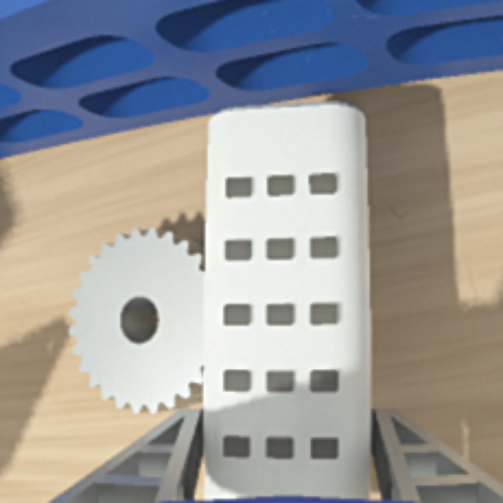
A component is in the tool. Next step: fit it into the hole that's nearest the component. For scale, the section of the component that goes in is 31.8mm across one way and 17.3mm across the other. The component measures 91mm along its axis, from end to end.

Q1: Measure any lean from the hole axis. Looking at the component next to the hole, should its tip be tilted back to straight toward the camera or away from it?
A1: Its tip should be tilted back toward the camera.

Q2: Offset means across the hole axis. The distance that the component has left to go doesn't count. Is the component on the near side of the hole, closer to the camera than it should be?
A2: Yes

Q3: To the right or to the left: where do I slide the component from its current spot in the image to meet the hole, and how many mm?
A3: To the right, 1.0 mm

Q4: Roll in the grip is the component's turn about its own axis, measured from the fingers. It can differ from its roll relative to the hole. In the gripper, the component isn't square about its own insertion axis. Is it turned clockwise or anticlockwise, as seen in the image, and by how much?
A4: anticlockwise, 9°

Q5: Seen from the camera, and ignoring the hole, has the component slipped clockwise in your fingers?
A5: No

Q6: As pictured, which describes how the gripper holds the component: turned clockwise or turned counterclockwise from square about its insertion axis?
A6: It's held turned counterclockwise from square.

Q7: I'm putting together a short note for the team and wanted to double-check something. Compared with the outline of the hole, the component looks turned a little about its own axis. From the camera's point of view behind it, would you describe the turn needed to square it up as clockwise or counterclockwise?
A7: Counterclockwise

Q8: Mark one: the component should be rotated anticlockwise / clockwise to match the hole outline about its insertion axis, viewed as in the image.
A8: anticlockwise
